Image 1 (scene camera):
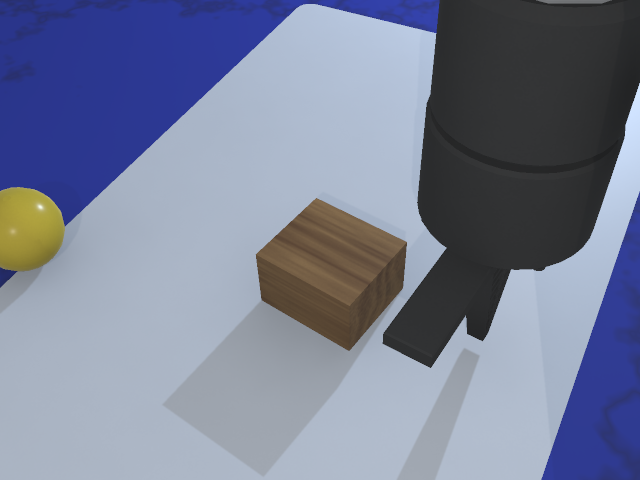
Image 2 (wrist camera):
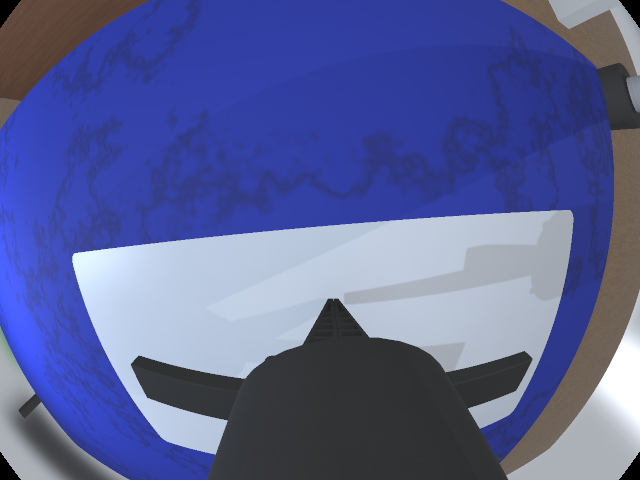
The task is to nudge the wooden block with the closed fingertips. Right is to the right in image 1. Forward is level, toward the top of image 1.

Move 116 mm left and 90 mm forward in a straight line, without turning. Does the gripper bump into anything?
Yes
